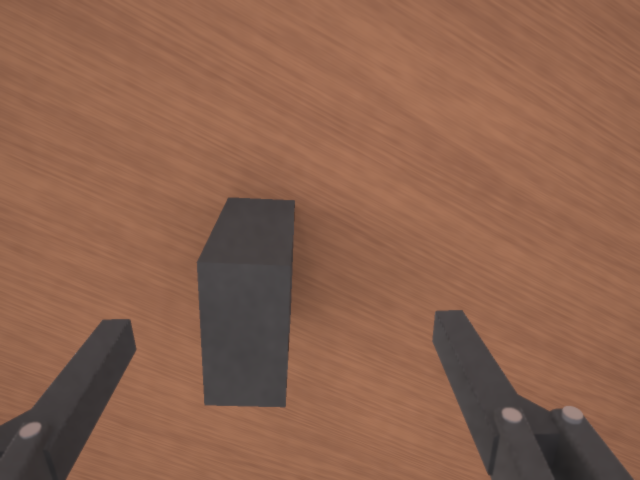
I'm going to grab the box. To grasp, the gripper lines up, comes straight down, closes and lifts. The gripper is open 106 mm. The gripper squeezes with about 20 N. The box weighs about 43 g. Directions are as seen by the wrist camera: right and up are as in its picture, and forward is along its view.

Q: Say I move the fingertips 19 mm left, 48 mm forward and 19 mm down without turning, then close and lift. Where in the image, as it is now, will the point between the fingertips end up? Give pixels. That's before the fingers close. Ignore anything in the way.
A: (250, 352)

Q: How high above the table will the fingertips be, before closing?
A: 53 mm

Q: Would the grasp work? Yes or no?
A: Yes

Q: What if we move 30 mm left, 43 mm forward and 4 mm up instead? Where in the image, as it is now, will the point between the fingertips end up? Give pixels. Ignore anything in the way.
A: (224, 303)

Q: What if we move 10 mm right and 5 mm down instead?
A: (314, 345)

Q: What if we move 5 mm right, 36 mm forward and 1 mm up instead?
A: (301, 312)

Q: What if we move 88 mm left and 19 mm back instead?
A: (0, 342)
